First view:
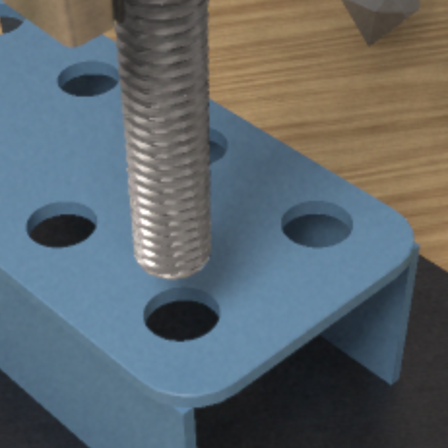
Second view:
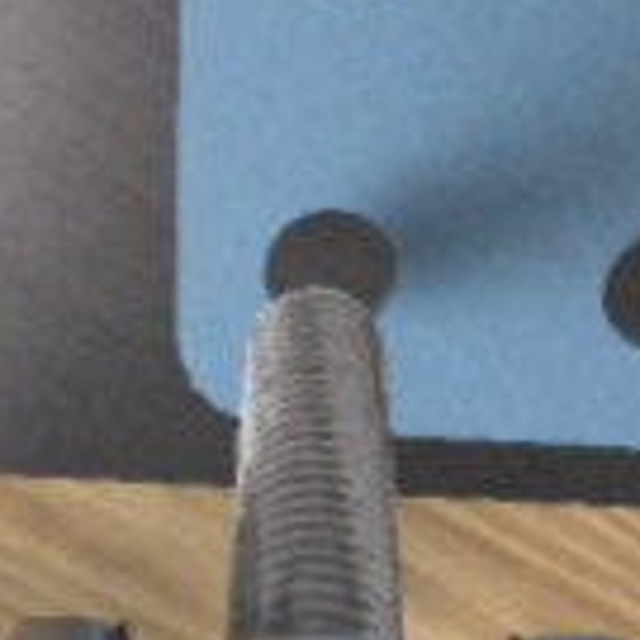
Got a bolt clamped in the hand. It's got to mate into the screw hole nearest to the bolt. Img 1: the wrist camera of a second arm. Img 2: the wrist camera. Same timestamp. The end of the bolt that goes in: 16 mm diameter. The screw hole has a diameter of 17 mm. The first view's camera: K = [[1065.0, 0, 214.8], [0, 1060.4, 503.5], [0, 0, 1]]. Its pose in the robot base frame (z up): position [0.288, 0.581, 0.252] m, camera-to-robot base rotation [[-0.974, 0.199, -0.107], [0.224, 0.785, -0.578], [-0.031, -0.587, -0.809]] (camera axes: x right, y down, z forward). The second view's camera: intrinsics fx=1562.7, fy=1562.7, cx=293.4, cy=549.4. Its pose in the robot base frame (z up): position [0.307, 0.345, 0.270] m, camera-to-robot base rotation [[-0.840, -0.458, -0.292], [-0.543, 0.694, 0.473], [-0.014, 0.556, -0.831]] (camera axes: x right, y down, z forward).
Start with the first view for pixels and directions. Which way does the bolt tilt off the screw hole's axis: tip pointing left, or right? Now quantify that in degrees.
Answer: Left, 1.4°

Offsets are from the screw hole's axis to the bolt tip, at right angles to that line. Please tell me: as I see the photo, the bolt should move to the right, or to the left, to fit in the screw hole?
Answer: To the right

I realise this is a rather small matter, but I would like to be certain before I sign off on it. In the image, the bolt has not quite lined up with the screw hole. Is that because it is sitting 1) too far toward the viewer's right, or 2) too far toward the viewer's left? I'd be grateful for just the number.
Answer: 2

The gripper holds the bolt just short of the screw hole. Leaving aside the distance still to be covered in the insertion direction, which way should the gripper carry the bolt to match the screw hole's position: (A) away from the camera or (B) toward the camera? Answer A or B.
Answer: A

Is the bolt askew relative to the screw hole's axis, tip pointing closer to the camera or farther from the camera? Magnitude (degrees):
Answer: Farther, 1.5°

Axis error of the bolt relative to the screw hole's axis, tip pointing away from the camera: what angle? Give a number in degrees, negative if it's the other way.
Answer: +1.5

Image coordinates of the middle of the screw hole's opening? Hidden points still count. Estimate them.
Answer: (181, 313)

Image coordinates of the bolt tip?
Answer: (172, 253)

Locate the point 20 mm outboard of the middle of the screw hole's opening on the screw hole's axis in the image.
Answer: (176, 242)

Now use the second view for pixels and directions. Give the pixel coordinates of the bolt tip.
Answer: (315, 346)

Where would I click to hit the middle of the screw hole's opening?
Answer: (331, 273)

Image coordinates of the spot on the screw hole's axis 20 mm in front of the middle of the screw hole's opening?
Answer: (332, 345)

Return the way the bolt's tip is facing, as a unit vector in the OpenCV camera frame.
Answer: [0.01, -0.59, 0.81]

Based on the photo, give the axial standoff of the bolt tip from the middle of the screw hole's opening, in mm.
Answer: 18.6 mm

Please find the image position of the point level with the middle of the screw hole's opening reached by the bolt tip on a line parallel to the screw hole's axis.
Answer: (316, 279)

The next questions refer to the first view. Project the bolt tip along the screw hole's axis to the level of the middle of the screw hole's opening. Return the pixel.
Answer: (178, 320)

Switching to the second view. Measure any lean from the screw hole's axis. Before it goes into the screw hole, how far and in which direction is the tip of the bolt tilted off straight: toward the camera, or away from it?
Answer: 2.1° toward the camera
